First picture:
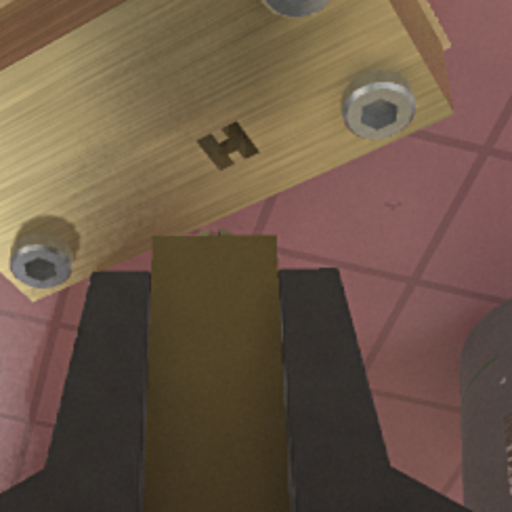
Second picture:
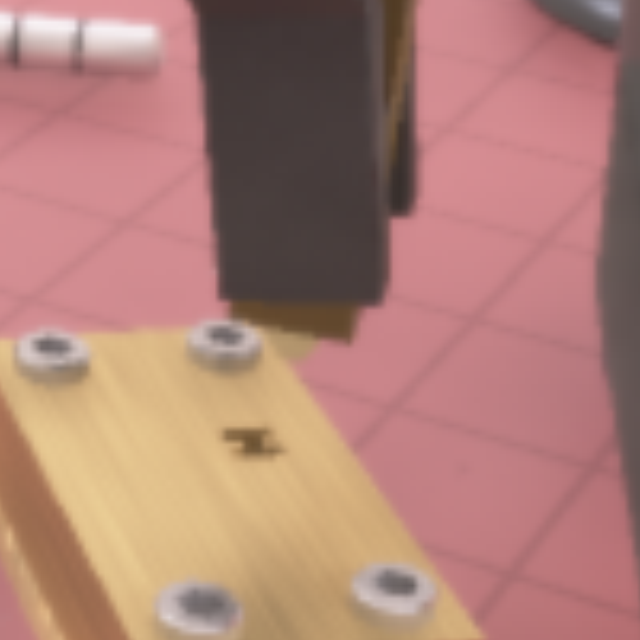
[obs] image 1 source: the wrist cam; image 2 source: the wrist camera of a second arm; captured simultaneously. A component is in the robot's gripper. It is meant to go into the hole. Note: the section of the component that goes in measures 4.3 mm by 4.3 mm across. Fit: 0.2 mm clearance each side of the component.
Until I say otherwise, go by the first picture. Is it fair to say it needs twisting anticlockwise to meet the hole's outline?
Yes

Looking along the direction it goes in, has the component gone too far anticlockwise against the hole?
No

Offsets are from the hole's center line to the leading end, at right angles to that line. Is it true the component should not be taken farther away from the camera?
Yes

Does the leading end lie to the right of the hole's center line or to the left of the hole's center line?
left

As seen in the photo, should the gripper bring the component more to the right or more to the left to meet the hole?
It should bring it more to the right.
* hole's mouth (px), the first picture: (228, 146)
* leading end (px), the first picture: (214, 236)
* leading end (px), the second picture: (292, 354)
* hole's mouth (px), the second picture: (252, 442)
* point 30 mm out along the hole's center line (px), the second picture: (299, 121)
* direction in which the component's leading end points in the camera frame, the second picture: [-0.10, 0.87, 0.49]
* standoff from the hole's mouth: 10 mm
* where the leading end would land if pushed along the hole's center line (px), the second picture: (277, 456)
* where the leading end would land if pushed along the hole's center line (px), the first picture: (213, 165)
